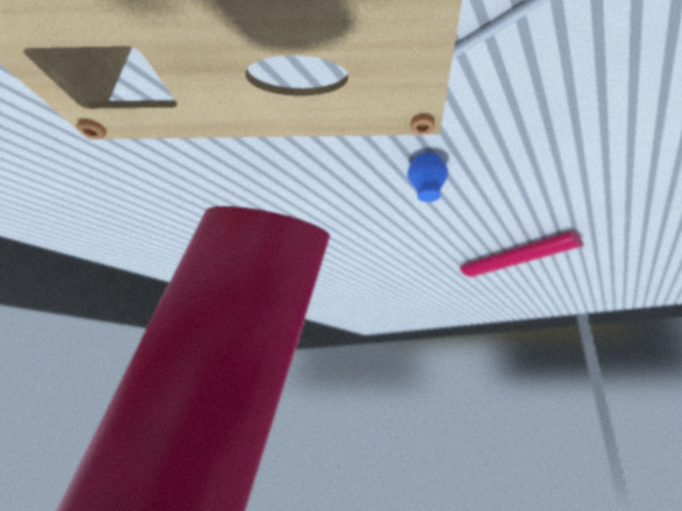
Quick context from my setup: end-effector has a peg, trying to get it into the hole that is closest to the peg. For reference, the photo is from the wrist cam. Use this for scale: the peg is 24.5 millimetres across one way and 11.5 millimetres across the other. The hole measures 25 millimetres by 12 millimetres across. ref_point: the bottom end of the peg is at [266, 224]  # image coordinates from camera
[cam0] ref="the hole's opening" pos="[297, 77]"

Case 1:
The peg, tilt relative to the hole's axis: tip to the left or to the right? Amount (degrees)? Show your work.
Tip at [266, 224]
30 mm back along its center line: [196, 400]
If it were straight, that would be at [238, 405]
The difference has a component of 43.6 px to the left
At about 7.29 px/mm, that's 43.6 / 7.29 = 6.0 mm
Its rear end leans asin(6.0 / 30) = 12° that way, so its tip points to the right
So: Right, 12°
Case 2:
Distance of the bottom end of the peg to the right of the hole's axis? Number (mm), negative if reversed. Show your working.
Tip at [266, 224], hole at [297, 77]
Gap along the axis ≈ 42.0 mm
Pushed straight in, it lands at [292, 62]
Its miss has a component of 7.0 px to the left
Scale that way ≈ 4.45 px/mm
Offset = 7.0 / 4.45 = 1.6 mm
So: -1.6
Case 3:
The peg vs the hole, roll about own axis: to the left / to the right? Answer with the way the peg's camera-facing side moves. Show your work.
Across its tip, its midline runs from [208, 215] to [328, 234]
Matched to the hole, that would run from [206, 213] to [329, 236]
So it's rolled about 3° to the left
So: Left
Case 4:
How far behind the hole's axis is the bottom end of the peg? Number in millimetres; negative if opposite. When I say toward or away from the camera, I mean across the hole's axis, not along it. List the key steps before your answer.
Tip at [266, 224], hole at [297, 77]
Gap along the axis ≈ 42.0 mm
Pushed straight in, it lands at [292, 62]
Its miss has a component of 12.8 px toward the viewer
Scale that way ≈ 3.34 px/mm
Offset = 12.8 / 3.34 = 3.8 mm
So: -3.8
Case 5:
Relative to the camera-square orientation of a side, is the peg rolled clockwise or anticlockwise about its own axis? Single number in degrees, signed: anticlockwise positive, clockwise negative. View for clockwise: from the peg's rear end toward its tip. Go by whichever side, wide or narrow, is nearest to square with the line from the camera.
30
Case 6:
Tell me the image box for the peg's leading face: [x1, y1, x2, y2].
[204, 205, 330, 241]
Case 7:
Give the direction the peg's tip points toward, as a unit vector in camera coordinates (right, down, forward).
[0.21, -0.88, 0.43]
